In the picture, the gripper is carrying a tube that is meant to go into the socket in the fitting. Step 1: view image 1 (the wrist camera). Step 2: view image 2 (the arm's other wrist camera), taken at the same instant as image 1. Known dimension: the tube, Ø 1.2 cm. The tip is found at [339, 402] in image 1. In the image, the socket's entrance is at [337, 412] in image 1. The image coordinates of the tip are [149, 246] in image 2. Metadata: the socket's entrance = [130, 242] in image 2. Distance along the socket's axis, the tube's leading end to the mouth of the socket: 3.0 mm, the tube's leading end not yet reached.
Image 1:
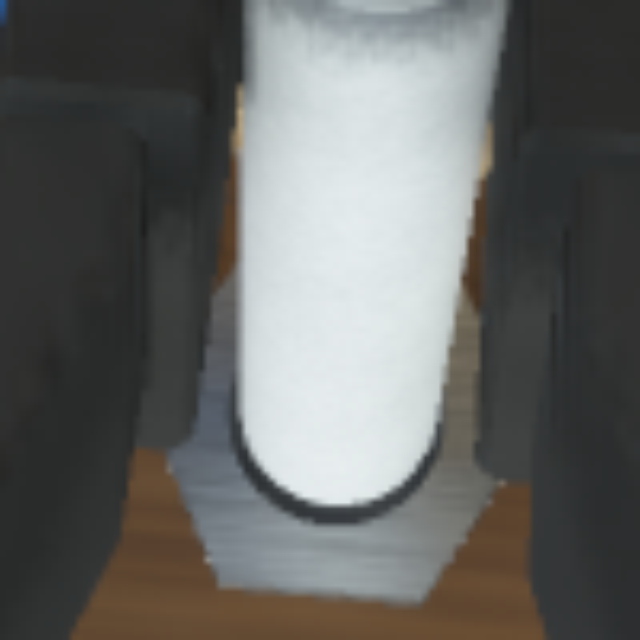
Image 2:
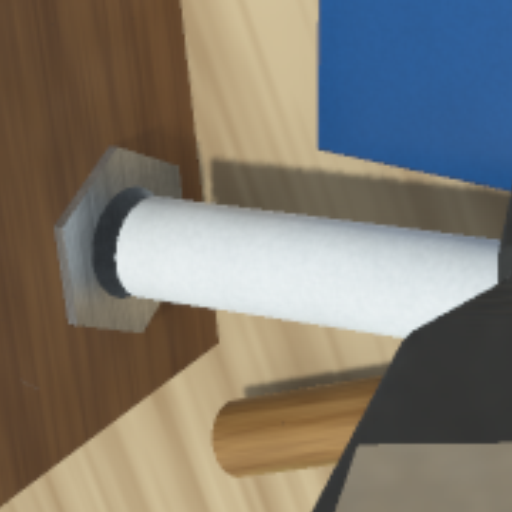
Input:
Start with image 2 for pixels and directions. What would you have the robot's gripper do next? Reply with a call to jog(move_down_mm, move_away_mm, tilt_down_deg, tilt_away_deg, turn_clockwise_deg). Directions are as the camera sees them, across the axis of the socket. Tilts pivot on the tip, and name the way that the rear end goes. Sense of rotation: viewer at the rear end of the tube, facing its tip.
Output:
jog(-0.2, 0.2, 0, 0, 0)

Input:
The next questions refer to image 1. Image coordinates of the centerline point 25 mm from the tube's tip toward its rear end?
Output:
[352, 260]

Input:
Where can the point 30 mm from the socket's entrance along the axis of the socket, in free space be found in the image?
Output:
[352, 241]

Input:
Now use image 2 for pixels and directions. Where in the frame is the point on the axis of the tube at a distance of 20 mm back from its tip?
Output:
[295, 267]

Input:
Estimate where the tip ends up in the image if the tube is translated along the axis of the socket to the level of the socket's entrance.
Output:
[128, 243]

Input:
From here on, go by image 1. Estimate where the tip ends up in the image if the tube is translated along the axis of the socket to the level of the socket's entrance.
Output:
[338, 417]
